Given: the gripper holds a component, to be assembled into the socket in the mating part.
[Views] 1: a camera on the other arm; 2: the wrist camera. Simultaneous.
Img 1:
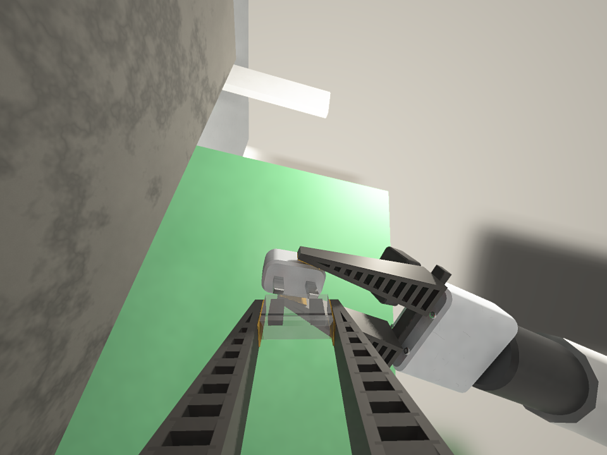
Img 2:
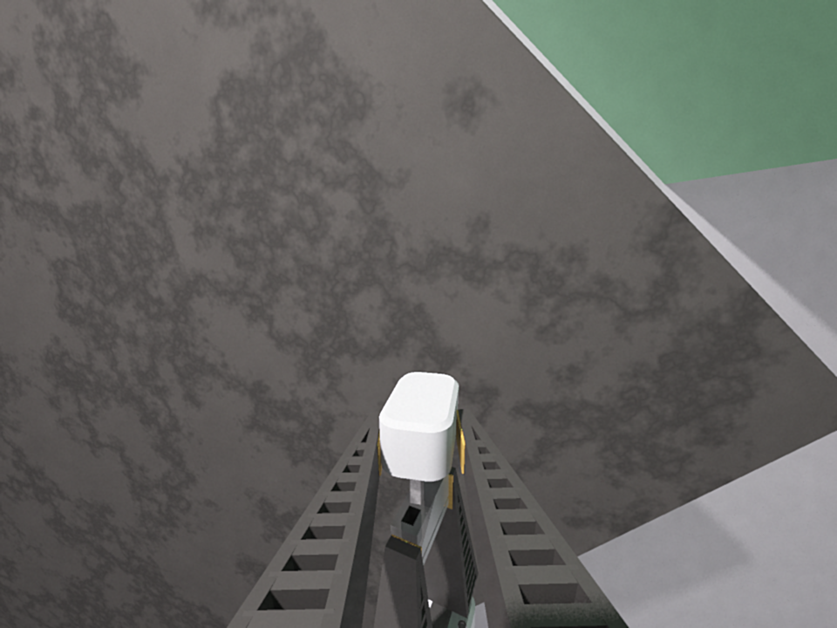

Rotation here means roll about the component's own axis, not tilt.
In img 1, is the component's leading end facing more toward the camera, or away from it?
toward
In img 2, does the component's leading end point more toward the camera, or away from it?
away
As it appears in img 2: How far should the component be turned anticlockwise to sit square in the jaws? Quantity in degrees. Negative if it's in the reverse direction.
+11
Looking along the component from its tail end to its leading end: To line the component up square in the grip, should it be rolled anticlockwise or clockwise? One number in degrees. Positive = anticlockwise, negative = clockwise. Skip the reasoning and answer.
+11
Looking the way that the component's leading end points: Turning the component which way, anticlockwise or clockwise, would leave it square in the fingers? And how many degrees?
11° anticlockwise
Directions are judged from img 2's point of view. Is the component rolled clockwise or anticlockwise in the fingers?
clockwise
